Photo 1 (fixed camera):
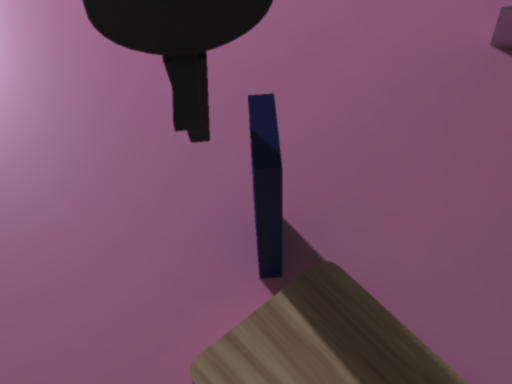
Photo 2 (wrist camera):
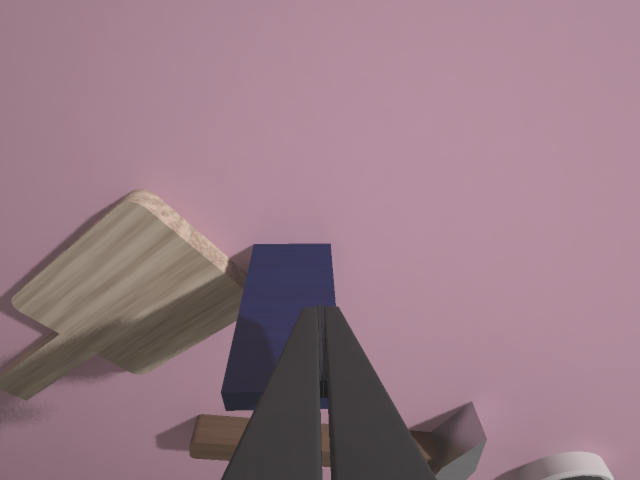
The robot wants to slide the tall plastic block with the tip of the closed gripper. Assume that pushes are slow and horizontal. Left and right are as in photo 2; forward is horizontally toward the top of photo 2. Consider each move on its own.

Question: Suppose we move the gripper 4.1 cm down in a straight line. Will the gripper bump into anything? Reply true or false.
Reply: false

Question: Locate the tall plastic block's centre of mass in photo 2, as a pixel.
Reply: (289, 309)

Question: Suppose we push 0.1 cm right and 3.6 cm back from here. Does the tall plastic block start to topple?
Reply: Yes

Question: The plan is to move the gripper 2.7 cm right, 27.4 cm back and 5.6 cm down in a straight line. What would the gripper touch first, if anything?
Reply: The tall plastic block

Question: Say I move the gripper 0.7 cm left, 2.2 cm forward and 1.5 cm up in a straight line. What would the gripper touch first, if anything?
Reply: Nothing
